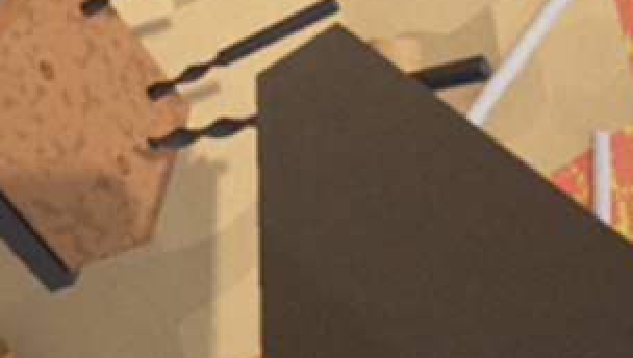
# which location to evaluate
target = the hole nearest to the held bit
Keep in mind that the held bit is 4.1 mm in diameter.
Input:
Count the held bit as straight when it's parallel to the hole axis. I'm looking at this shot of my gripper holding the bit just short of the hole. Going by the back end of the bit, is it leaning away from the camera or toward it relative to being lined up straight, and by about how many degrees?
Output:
Toward the camera, 8°

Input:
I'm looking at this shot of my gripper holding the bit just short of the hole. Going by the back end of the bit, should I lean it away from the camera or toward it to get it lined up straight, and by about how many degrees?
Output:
Away from the camera, 8°

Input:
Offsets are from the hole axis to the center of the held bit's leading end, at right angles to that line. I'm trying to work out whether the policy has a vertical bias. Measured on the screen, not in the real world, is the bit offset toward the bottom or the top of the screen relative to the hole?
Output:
Top

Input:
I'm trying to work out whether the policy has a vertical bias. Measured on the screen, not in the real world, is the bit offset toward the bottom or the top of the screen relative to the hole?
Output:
Top

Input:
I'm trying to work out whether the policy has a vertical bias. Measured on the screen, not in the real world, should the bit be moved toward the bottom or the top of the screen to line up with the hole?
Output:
Bottom

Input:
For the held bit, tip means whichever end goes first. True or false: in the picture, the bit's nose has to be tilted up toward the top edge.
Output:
False

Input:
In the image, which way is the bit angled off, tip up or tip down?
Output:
Tip up

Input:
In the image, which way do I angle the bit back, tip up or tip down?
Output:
Tip down

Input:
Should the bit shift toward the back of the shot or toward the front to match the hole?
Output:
Toward the back

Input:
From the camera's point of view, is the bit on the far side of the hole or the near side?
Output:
The near side
